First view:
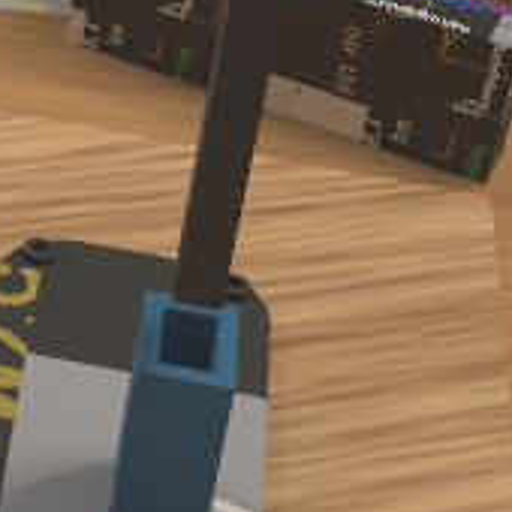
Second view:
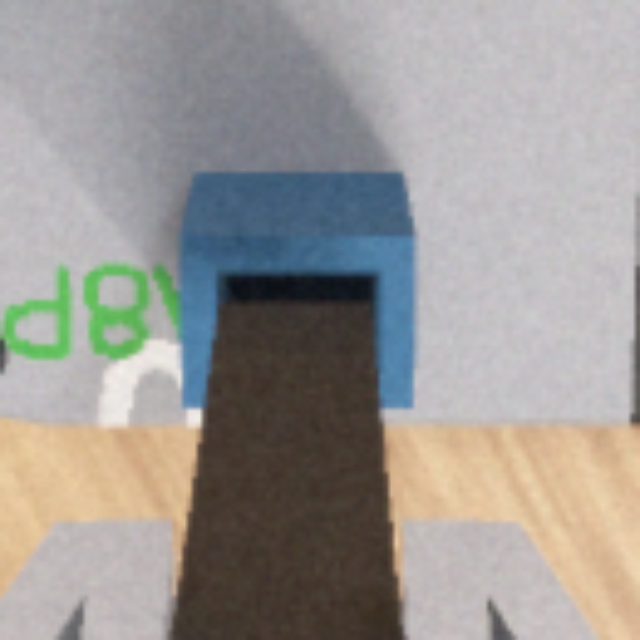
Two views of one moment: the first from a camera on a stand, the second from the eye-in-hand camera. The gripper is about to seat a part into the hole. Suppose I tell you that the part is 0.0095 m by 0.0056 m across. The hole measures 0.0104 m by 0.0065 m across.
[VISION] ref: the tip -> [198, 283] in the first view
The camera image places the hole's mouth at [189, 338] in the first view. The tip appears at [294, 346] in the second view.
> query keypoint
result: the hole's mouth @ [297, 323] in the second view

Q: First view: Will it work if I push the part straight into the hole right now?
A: Yes. It's lined up and straight, so slide it straight in.
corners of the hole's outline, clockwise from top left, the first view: [164, 306], [218, 316], [215, 371], [159, 361]
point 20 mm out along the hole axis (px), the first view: [215, 203]
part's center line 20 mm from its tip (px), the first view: [225, 144]
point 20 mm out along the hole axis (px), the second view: [296, 389]
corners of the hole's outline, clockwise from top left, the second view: [217, 273], [377, 273], [377, 372], [218, 372]
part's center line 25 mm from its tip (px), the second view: [292, 440]
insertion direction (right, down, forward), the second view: [0.00, -0.32, 0.95]
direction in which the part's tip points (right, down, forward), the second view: [0.00, -0.32, 0.95]
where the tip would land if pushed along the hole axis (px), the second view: [295, 320]
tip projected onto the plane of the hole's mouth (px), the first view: [187, 339]
